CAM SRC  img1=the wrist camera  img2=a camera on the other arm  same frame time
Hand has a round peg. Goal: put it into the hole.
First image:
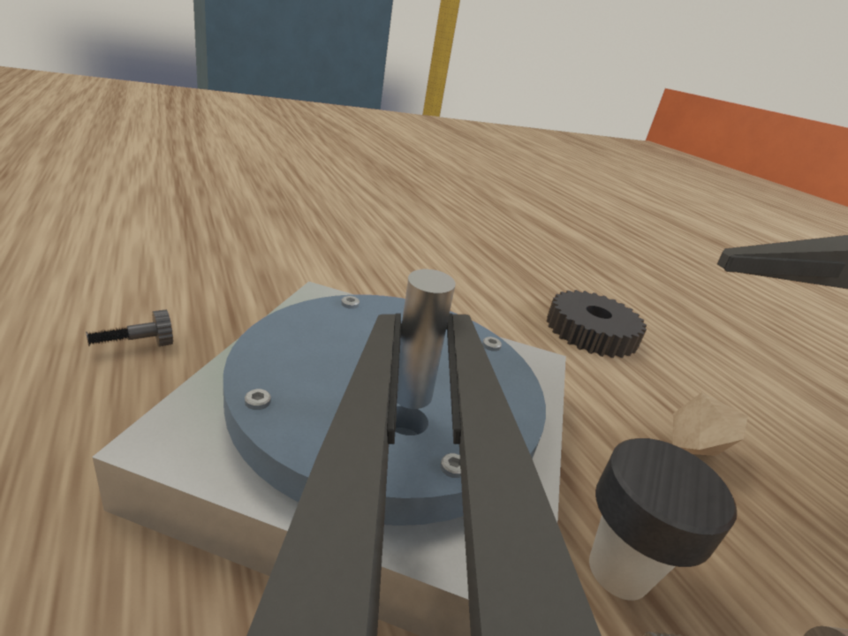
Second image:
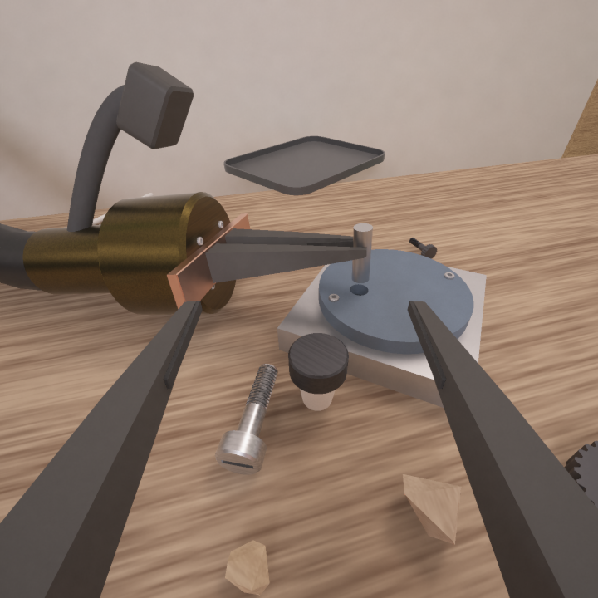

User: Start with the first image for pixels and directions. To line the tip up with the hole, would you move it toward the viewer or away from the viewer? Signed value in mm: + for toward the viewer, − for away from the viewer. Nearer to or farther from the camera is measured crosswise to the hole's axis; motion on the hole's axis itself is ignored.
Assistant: 0
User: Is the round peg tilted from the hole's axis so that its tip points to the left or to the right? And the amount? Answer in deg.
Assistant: 1° right
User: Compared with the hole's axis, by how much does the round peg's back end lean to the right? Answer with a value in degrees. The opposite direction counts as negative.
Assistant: -1
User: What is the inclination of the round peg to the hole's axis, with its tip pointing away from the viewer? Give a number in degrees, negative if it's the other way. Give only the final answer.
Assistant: 3
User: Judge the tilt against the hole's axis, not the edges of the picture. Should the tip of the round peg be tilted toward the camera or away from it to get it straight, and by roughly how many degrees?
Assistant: Toward the camera, 3°
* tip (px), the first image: (412, 394)
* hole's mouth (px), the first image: (407, 420)
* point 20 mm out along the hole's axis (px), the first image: (418, 363)
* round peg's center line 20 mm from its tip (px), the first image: (422, 336)
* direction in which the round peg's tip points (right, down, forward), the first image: [-0.14, 0.83, 0.54]
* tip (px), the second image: (360, 278)
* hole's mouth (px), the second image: (359, 289)
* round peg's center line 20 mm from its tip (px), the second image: (361, 251)
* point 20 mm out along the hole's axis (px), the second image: (362, 264)
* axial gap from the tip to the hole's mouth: 9 mm
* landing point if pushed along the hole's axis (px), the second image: (359, 289)
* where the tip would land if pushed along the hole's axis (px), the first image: (406, 420)
